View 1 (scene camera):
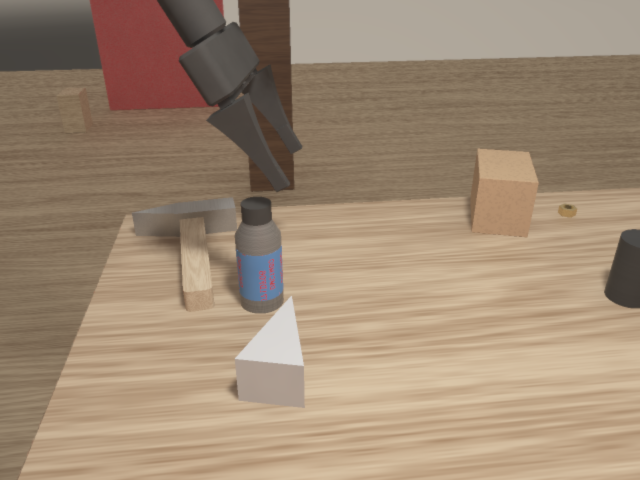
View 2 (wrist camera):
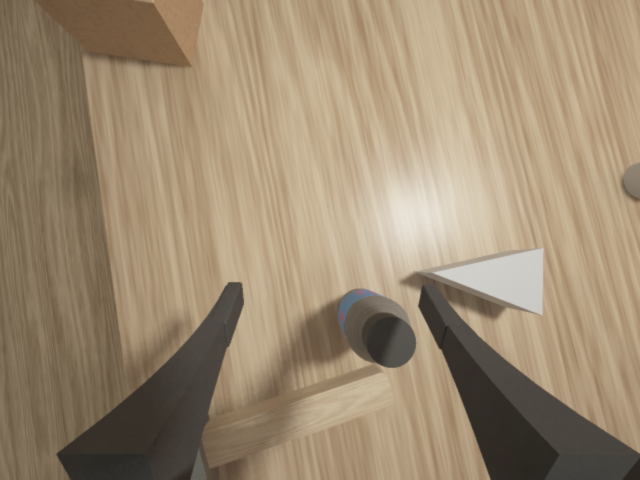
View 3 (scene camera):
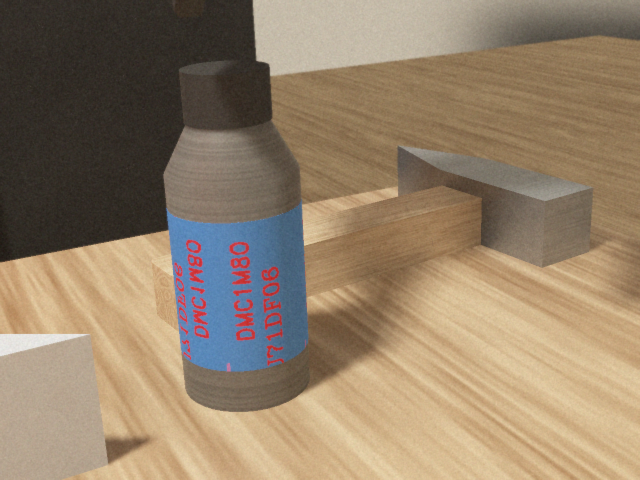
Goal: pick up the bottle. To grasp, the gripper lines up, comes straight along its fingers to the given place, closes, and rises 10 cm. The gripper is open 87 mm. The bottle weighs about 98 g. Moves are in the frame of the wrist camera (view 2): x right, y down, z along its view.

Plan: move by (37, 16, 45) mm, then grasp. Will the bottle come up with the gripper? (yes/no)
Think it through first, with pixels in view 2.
Open fingertips: (319, 305) and (454, 307)
Their height above the table: 85 mm
Way in: clear.
The fingers overlap it by 31 mm from their tips.
Width at the pads: 27 mm
Once gripped, the pads press on it head-on.
Weight: about 98 g
Center of mass: (370, 321)
The pads can hold that.
Answer: yes

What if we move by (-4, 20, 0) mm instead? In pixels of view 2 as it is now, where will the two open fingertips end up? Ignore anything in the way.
(235, 333) and (411, 335)

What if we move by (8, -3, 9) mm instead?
(264, 285) and (429, 287)

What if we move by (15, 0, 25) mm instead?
(281, 286) and (431, 288)

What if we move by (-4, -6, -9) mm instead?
(229, 283) and (416, 286)

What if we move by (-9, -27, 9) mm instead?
(230, 237) and (397, 240)

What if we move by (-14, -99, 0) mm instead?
(214, 90) and (390, 95)

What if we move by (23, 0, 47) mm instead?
(298, 280) and (431, 282)
